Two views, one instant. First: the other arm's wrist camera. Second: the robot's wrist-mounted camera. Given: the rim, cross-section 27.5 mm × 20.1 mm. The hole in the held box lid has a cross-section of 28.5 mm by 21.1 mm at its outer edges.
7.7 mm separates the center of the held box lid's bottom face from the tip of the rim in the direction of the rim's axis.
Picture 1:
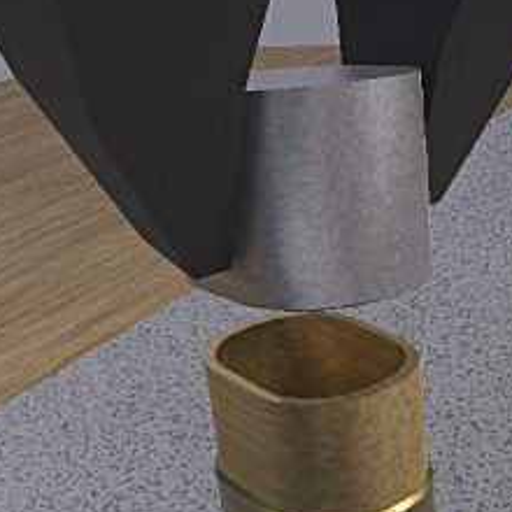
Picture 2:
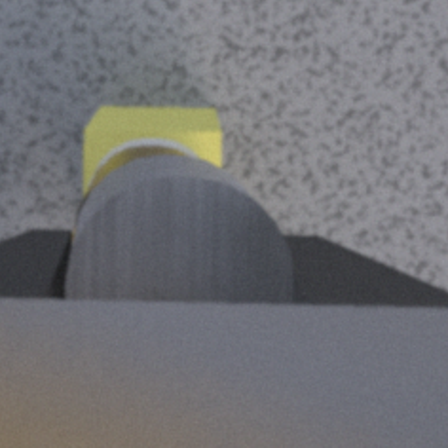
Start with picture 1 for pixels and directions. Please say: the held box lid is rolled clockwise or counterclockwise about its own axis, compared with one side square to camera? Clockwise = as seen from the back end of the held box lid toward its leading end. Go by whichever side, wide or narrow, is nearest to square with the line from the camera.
counterclockwise
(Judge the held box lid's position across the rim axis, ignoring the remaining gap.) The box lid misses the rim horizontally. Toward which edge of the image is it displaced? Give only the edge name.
right
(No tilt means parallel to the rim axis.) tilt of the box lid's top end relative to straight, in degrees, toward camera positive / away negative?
-5.0°
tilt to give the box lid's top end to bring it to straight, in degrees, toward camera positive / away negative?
+5.0°
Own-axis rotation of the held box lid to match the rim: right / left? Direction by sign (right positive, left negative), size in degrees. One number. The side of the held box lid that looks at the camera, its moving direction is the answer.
+0.6
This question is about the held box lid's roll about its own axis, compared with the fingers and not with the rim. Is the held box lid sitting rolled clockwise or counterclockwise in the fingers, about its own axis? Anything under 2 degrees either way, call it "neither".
neither
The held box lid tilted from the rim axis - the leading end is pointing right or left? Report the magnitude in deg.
left, 1.4 degrees
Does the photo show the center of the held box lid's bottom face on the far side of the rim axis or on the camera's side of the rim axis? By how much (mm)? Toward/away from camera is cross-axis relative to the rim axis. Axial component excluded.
far side, 5.4 mm
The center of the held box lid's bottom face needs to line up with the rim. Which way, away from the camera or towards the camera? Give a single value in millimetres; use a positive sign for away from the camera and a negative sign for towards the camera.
-5.4
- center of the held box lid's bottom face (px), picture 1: [305, 273]
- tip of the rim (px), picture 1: [308, 353]
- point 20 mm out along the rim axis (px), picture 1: [288, 185]
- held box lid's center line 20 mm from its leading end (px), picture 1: [289, 103]
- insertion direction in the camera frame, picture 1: [0.12, 0.89, 0.44]
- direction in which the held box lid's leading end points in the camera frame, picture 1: [0.10, 0.93, 0.36]
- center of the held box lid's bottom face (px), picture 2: [168, 280]
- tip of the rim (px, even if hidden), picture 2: [141, 294]
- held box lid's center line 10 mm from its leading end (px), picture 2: [172, 299]
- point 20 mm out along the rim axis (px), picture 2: [134, 346]
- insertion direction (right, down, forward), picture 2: [-0.01, 0.02, 1.00]
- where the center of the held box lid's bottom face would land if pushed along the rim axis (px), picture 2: [168, 263]
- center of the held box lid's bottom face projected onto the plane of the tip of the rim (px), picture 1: [312, 333]
